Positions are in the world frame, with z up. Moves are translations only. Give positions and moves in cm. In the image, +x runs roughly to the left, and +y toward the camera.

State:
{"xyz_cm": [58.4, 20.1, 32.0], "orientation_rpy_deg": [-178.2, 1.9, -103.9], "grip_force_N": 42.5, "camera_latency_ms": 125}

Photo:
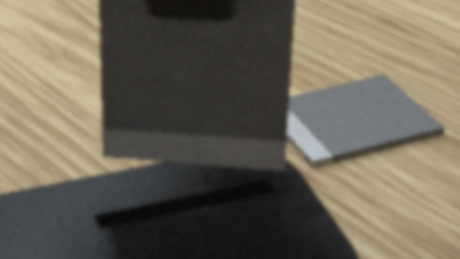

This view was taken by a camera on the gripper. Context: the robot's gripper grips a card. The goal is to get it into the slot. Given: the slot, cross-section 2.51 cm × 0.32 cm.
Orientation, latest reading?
[-178.2, 1.9, -103.9]
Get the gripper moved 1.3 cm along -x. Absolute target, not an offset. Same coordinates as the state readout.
[57.1, 20.1, 32.0]
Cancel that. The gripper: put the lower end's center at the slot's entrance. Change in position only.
[0.1, 0.0, -0.7]
